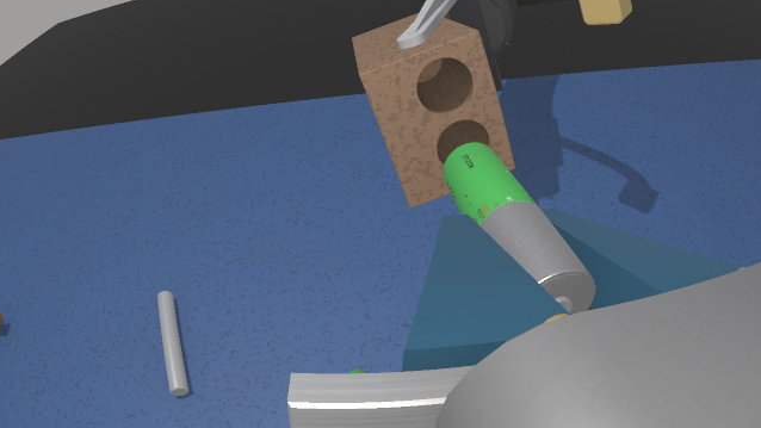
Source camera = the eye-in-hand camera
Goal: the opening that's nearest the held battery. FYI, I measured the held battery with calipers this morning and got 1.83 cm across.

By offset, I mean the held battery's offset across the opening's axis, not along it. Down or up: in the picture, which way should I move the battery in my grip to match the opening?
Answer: up

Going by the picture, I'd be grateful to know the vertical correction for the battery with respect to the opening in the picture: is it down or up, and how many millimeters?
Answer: Up, 3 mm
